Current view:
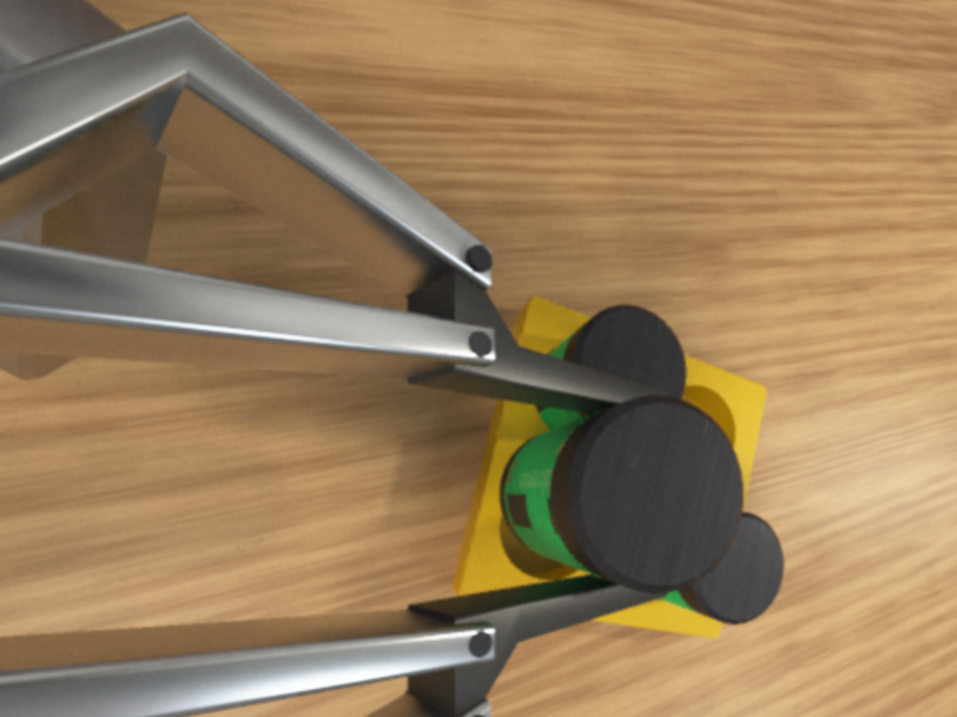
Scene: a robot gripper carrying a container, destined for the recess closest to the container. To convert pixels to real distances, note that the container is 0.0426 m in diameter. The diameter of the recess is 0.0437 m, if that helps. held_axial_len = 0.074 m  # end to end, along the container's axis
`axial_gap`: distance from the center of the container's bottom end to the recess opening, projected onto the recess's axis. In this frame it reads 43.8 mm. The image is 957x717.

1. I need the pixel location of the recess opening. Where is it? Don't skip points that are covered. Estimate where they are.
(552, 528)
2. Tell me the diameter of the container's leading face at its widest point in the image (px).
114 px
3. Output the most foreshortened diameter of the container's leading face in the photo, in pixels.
109 px
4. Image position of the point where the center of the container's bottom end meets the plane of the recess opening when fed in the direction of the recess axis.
(529, 494)
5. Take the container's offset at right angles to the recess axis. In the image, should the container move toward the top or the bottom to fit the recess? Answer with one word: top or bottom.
bottom
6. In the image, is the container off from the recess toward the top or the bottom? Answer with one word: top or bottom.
top
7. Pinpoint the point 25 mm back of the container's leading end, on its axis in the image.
(587, 494)
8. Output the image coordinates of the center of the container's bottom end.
(561, 494)
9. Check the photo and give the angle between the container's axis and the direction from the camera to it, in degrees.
17°
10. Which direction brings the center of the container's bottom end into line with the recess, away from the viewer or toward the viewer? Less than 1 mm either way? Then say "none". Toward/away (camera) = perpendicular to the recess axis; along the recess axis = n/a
Away
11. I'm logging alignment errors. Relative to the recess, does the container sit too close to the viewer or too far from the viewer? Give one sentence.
It sits too close to the viewer.
